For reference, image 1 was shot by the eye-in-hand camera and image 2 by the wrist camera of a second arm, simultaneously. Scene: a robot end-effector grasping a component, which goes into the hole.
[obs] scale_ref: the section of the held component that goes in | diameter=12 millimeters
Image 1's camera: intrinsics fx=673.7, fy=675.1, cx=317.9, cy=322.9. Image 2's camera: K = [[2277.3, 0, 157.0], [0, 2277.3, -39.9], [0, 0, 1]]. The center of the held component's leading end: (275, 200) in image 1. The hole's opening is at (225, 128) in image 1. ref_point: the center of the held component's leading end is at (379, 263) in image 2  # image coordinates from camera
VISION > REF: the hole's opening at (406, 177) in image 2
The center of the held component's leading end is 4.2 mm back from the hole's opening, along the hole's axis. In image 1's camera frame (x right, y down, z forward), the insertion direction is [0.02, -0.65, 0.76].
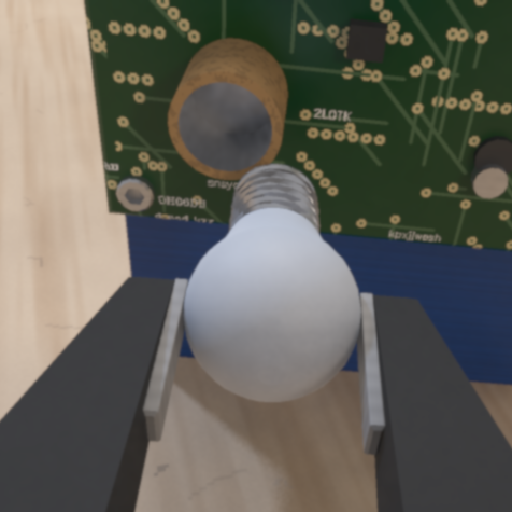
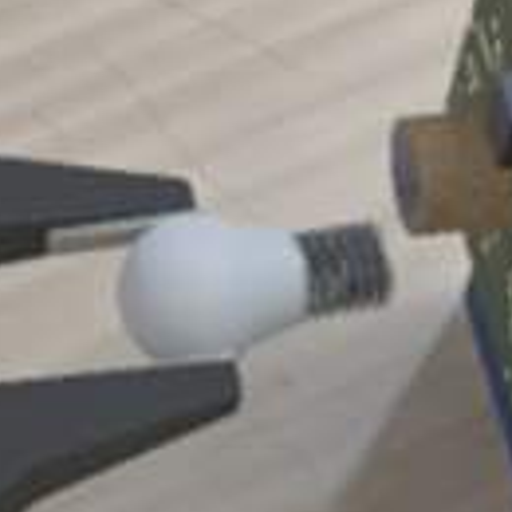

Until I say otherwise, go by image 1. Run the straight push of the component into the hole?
Not yet. Swing the component's rear end 3.2° to the left, pivoting on its leading end. Move the component 8.6 mm to the left and 6.7 mm toward the viewer. Then push it straight in.
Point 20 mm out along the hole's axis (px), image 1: (203, 204)
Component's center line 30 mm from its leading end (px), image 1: (272, 345)
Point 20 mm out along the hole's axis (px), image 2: (255, 193)
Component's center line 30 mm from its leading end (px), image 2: (153, 299)
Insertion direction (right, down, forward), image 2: [0.98, -0.09, 0.17]
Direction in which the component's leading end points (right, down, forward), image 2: [0.97, -0.13, 0.20]
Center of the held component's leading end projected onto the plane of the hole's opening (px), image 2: (411, 259)
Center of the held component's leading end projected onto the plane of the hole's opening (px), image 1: (277, 185)
